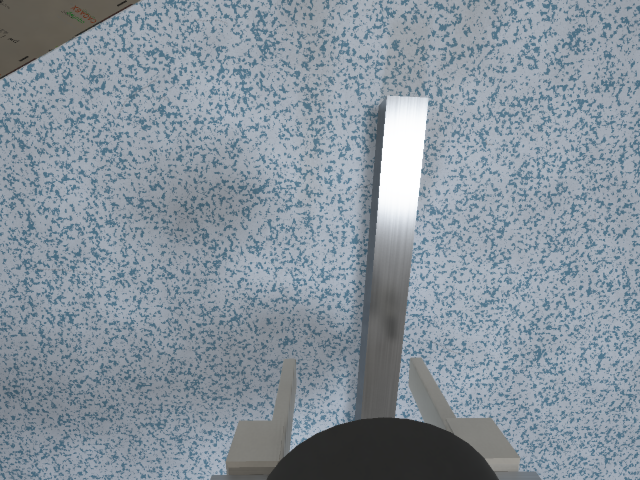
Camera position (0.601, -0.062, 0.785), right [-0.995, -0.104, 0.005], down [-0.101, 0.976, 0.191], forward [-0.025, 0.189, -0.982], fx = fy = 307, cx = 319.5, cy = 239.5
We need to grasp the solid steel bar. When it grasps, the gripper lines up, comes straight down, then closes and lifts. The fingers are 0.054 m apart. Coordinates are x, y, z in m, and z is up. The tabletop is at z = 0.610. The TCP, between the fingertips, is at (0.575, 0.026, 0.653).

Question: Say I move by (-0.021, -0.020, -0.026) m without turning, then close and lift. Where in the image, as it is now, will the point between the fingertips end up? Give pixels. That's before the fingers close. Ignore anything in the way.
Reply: (389, 314)

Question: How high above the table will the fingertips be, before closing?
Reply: 0.016 m

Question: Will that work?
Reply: Yes.

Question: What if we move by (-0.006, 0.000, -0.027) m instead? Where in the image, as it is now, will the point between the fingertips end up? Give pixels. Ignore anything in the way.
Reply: (357, 343)

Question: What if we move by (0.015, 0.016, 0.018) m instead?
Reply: (317, 428)
